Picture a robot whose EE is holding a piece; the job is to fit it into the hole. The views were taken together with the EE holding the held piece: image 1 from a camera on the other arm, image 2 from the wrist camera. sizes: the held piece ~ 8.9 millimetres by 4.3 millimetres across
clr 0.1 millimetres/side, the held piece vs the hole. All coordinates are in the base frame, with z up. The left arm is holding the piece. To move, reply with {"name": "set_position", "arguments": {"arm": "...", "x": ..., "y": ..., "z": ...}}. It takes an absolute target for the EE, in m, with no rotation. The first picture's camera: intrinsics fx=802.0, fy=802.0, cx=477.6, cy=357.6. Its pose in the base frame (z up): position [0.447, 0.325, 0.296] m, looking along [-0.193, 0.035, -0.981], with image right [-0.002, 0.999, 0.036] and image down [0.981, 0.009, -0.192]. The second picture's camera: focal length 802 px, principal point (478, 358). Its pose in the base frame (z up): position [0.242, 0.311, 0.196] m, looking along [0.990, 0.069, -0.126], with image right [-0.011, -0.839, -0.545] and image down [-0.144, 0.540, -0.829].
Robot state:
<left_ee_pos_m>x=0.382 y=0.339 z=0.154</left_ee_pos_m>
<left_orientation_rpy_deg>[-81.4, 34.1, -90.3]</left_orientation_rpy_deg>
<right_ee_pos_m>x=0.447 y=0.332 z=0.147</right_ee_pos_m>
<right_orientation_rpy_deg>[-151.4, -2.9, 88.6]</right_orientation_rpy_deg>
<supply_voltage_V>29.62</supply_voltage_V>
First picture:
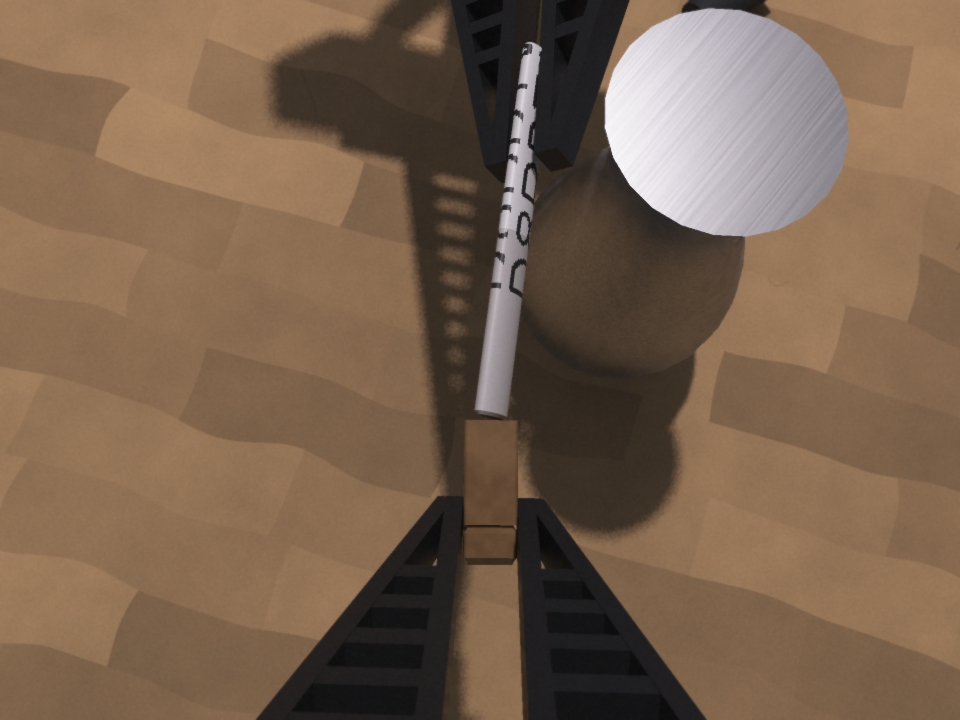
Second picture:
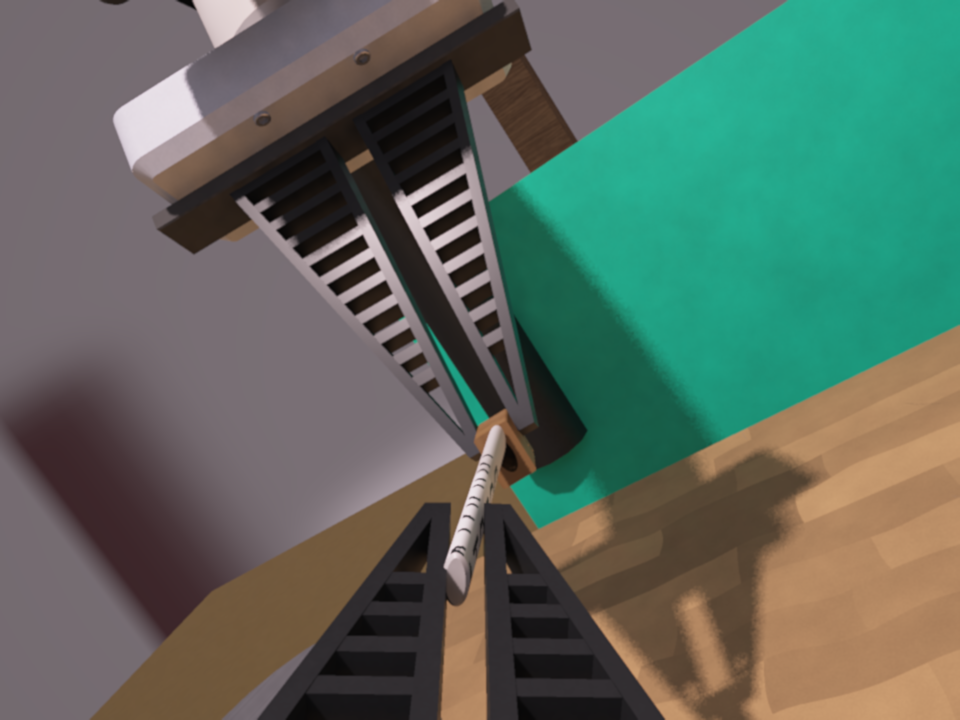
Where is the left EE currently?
x=0.382 y=0.339 z=0.154
